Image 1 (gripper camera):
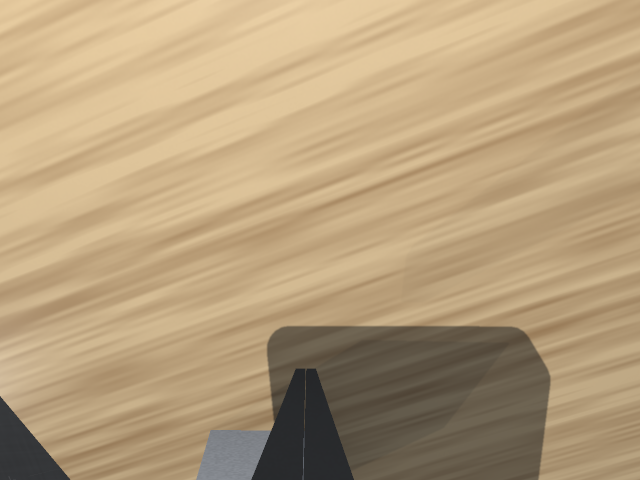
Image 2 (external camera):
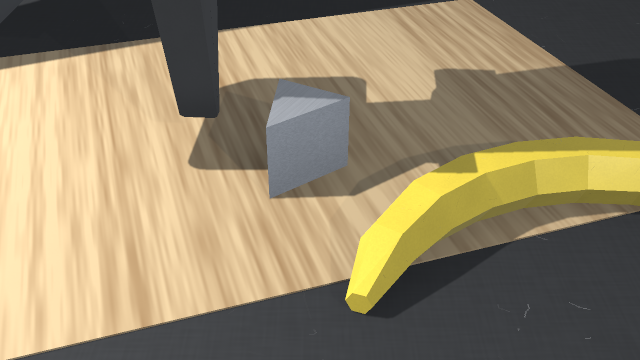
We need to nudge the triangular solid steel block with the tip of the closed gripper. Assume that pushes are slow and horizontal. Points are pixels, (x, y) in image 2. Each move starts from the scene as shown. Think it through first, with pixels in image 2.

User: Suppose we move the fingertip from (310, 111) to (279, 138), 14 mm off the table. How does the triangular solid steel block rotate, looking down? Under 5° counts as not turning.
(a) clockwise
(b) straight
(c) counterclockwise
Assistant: Center of mass: (299, 135)
Looking along the push, its line passes 11 mm right of the center of mass.
Pushing on the right turns it counterclockwise.
Answer: c

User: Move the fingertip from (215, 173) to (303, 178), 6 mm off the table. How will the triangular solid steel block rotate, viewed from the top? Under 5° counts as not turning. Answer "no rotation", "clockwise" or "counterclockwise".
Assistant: Center of mass: (299, 135)
Looking along the push, its line passes 16 mm right of the center of mass.
Pushing on the right turns it counterclockwise.
Answer: counterclockwise

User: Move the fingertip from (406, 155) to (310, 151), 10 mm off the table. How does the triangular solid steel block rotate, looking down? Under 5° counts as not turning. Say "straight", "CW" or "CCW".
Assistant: Center of mass: (299, 135)
The line of the push goes through the center of mass.
The fingertip meets that side 49° from head-on, so it slides along it, and the force ends up right of the center of mass.
That turns it counterclockwise.
Answer: CCW
